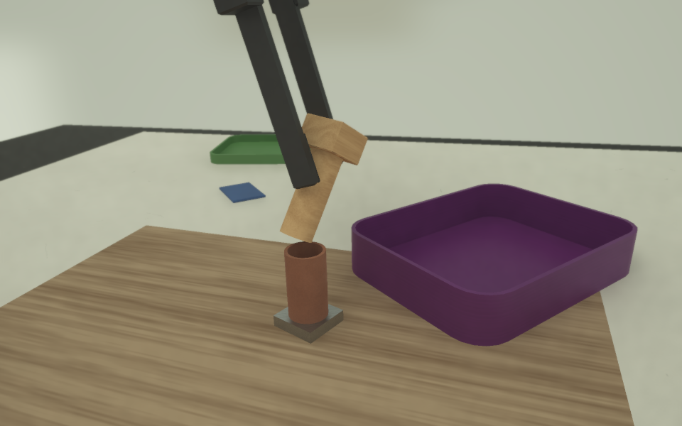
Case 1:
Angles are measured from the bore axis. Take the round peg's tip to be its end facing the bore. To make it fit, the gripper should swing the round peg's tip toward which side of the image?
Right

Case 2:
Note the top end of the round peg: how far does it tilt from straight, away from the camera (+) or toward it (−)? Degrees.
19°

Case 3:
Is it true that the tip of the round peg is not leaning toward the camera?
No

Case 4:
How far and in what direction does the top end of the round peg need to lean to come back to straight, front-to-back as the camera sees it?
19° toward the camera

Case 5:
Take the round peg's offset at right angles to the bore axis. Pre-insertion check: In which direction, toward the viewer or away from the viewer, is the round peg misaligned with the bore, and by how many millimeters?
Away from the viewer, 7.0 mm

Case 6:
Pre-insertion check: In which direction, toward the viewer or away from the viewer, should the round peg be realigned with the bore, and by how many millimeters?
Toward the viewer, 7.0 mm

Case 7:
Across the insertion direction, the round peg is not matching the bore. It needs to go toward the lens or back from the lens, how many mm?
Toward the lens, 7.0 mm.

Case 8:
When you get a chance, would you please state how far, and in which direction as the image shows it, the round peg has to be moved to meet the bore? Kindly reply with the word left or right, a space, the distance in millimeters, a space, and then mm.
right 4.4 mm

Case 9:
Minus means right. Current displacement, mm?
4.4 mm
